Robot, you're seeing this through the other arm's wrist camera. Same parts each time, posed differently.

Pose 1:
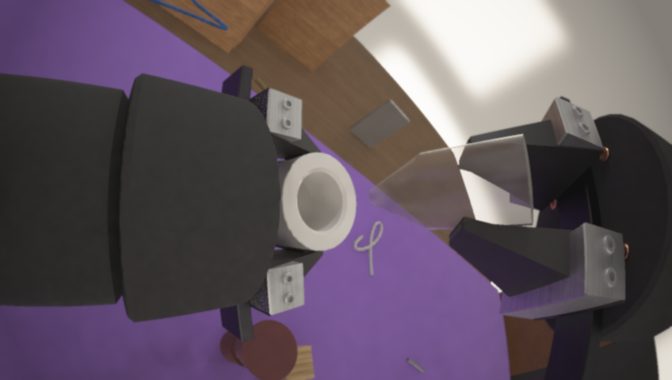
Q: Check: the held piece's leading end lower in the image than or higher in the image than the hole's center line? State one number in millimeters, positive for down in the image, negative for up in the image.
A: 0.0

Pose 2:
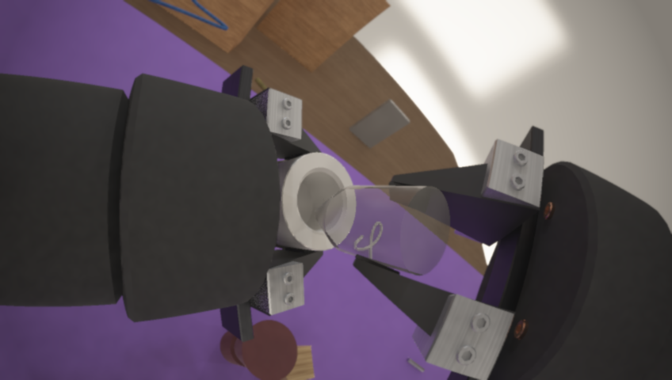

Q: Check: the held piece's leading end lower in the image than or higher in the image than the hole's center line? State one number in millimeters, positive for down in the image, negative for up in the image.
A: 5.4

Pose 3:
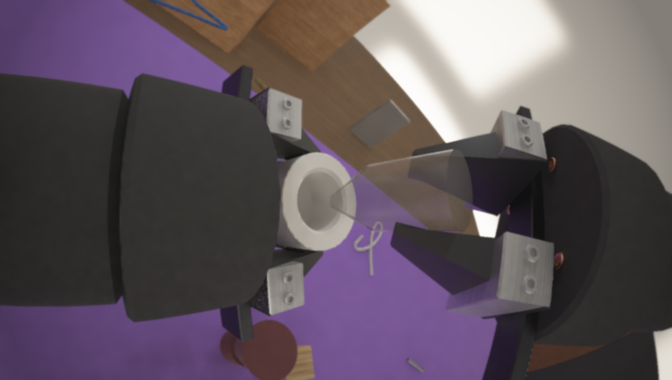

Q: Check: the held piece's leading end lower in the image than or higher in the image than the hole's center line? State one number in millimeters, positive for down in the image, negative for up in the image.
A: 0.5

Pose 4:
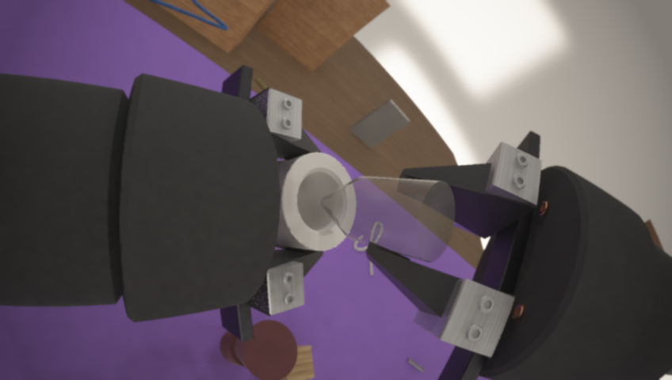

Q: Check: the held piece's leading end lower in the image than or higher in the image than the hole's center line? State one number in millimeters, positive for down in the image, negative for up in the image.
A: 0.6

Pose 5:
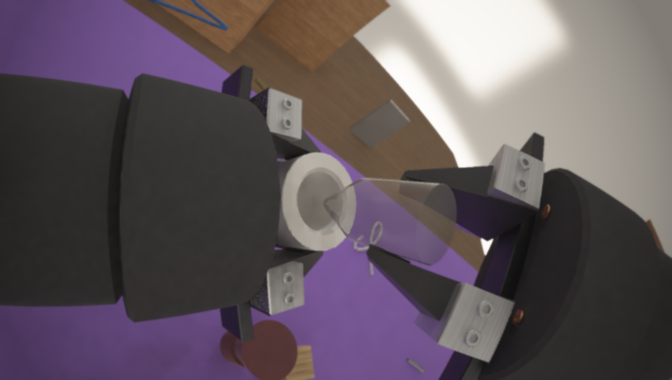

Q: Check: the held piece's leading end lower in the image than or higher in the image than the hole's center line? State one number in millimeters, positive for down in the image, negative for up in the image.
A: 1.2

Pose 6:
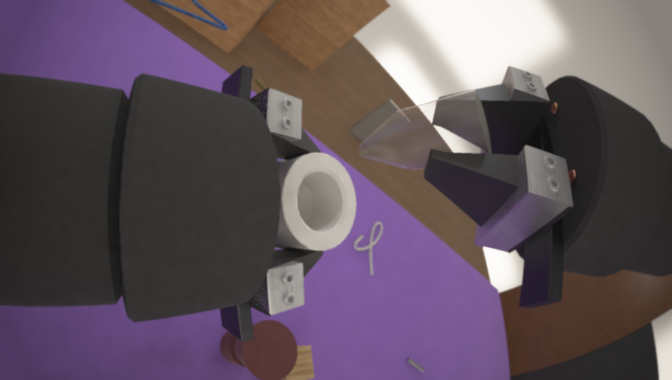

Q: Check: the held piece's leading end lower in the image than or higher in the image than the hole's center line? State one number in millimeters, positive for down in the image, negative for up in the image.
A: -19.2

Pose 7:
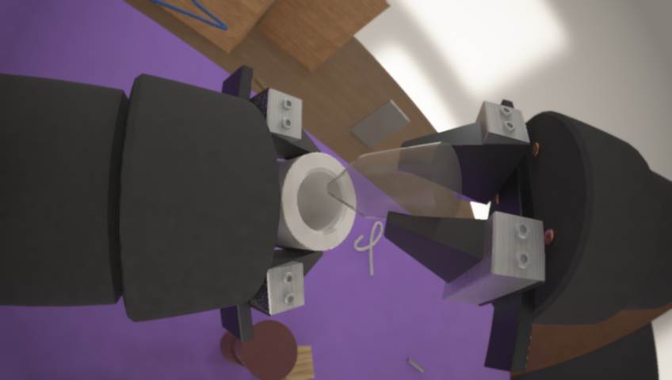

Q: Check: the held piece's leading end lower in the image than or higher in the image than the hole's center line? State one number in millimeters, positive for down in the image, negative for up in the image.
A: -5.2

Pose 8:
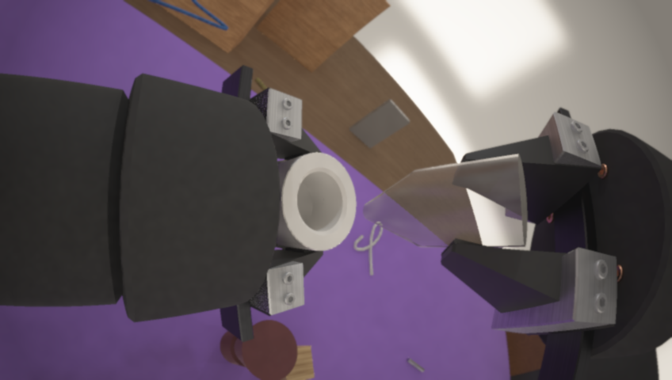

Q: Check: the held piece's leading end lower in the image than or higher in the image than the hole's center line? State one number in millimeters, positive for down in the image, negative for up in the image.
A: 5.4
